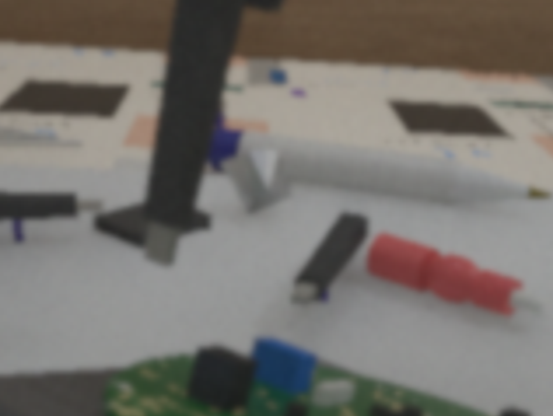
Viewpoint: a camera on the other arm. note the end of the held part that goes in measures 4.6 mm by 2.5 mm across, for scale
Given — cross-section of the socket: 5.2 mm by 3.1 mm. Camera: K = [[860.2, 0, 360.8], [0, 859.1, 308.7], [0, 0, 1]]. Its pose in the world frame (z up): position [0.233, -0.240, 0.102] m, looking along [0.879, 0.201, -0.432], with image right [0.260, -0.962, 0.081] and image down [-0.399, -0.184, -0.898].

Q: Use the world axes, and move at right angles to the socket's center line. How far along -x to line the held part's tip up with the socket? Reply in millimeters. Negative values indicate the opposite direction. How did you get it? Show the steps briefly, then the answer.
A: Move right ≈ 14.6 mm, along [0.32, -0.92, -0.22]
Move to the far side ≈ -13.9 mm, along [0.89, 0.37, -0.28]
x: 14.6 × 0.32 + -13.9 × 0.89 = -7.7 mm
=> 7.7

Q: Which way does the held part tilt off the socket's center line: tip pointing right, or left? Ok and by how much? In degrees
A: 2° right

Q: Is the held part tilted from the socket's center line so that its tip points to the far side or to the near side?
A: far side

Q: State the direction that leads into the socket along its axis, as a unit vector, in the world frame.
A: [-0.34, 0.11, -0.93]

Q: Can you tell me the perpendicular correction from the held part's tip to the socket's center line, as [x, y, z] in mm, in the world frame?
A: [-7.7, -18.6, 0.7]

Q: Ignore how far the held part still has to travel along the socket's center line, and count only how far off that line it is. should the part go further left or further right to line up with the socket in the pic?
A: further right

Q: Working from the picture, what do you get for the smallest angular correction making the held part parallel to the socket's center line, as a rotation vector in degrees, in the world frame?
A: [-2, 11, 2]

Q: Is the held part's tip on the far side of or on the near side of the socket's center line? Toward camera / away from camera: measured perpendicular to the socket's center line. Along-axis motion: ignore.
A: far side

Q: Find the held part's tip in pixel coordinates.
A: (158, 262)

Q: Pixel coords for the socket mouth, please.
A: (228, 353)

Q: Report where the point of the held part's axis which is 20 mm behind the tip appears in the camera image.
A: (181, 147)

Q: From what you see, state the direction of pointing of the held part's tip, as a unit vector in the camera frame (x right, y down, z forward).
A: [-0.26, 0.91, 0.32]

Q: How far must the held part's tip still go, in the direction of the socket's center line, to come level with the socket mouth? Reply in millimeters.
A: 9.5 mm

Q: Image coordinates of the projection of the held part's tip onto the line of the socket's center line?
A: (243, 295)

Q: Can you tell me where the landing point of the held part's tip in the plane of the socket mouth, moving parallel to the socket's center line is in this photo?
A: (145, 315)

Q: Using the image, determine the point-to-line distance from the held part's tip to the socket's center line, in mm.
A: 20.1
